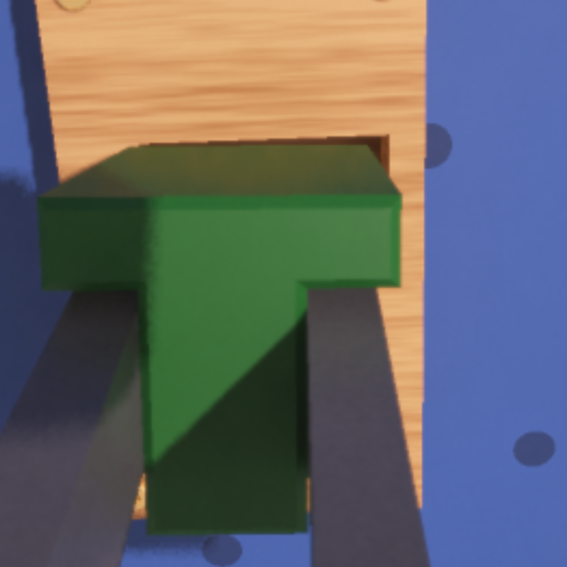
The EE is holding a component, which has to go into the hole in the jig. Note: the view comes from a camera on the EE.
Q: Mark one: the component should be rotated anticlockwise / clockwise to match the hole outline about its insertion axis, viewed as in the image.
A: anticlockwise
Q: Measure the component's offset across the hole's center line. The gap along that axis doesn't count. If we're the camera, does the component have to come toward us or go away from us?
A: away from us
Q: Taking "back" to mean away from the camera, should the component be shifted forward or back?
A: back
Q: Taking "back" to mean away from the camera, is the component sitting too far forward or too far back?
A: too far forward
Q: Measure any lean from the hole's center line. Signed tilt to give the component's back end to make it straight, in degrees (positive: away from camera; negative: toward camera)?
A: +10.7°
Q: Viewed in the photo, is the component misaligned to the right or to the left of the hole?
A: Left
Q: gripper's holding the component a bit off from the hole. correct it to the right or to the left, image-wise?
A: to the right
